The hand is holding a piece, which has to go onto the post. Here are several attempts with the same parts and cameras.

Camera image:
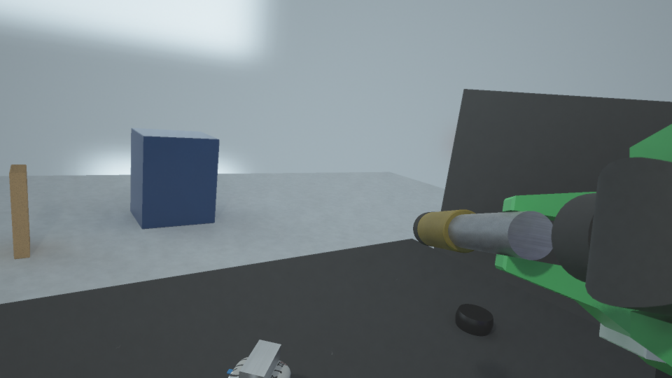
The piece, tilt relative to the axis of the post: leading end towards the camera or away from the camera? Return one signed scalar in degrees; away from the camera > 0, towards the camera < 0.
0.0
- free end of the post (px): (531, 235)
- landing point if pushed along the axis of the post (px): (531, 234)
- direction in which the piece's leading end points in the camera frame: [-0.04, 0.08, 1.00]

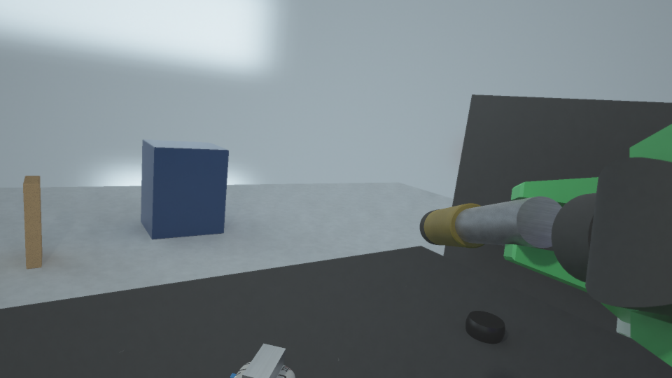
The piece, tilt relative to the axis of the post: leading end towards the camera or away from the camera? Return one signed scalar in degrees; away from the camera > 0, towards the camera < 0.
-1.3
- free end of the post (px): (542, 221)
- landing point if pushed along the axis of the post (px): (545, 237)
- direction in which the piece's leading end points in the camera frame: [-0.04, 0.08, 1.00]
